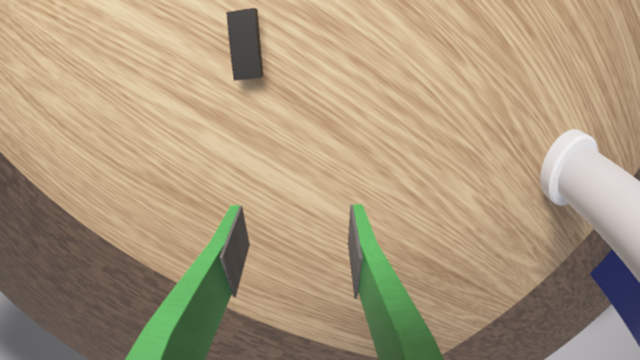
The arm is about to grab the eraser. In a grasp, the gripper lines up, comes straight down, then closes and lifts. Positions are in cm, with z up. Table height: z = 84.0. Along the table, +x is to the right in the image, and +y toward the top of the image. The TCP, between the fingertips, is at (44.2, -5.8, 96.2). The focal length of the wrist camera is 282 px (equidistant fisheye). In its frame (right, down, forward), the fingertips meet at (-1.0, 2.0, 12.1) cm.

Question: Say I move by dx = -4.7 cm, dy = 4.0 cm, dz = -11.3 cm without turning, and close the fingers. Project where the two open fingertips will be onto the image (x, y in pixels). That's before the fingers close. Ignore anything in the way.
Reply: (215, 90) and (272, 86)

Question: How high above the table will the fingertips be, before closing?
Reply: 0.9 cm

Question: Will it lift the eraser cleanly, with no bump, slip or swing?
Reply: Yes.

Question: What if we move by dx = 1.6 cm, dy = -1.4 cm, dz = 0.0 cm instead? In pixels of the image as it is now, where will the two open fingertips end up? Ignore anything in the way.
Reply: (284, 250) and (380, 248)

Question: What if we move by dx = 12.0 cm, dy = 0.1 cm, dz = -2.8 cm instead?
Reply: (471, 189) and (526, 187)

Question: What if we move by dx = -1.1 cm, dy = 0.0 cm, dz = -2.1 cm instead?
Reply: (233, 199) and (322, 199)

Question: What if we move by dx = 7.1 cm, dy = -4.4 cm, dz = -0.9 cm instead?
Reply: (387, 276) and (458, 269)
